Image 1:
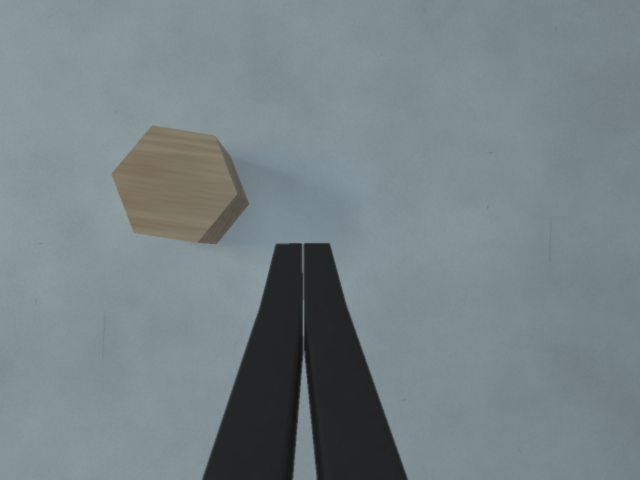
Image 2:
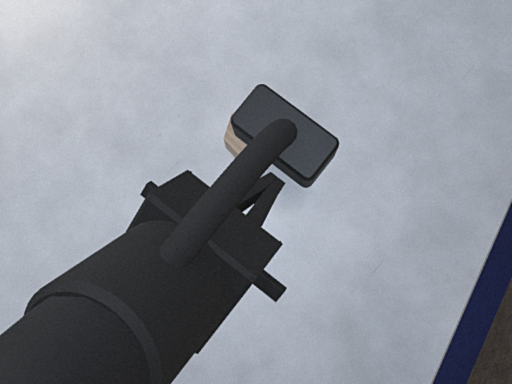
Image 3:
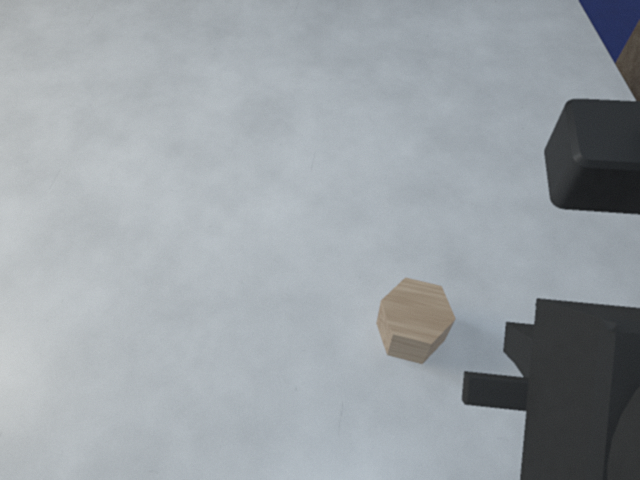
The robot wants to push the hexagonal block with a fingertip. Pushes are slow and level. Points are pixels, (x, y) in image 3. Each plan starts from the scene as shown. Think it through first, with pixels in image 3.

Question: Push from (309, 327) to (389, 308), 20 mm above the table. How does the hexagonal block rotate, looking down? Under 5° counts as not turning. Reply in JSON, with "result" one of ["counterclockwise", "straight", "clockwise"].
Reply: Center of mass: (413, 321)
Looking along the push, its line passes 10 mm left of the center of mass.
Pushing on the left turns it clockwise.
Answer: {"result": "clockwise"}

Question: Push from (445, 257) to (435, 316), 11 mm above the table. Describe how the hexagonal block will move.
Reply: Center of mass: (413, 321)
Looking along the push, its line passes 12 mm left of the center of mass.
Pushing on the left turns it clockwise.
Answer: It slides, and turns clockwise by about 45° (seen from above).

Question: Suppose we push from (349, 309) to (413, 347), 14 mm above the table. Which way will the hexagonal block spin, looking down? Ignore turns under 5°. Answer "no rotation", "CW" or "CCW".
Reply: Center of mass: (413, 321)
Looking along the push, its line passes 14 mm right of the center of mass.
Pushing on the right turns it counterclockwise.
Answer: CCW

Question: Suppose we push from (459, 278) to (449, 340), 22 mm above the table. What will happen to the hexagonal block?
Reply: Center of mass: (413, 321)
Looking along the push, its line passes 21 mm left of the center of mass.
Pushing on the left turns it clockwise.
Answer: It slides, and turns clockwise by about 25° (seen from above).

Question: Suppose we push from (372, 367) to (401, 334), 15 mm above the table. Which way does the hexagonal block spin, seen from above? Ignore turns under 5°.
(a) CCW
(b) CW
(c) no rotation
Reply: Center of mass: (413, 321)
The line of the push goes through the center of mass.
That leaves almost no lever to turn it.
Answer: c

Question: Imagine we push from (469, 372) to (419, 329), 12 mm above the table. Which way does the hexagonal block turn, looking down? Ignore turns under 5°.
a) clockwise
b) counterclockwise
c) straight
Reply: Center of mass: (413, 321)
The line of the push goes through the center of mass.
That leaves almost no lever to turn it.
Answer: c
